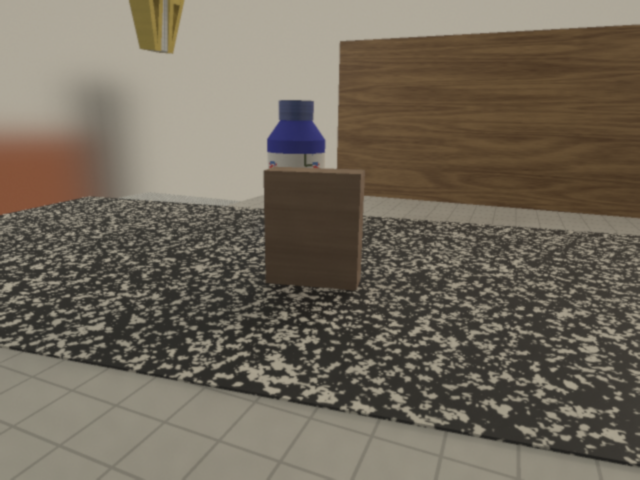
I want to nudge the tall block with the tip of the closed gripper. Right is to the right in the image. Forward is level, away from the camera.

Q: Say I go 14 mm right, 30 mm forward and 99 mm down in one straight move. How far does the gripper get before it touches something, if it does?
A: All the way
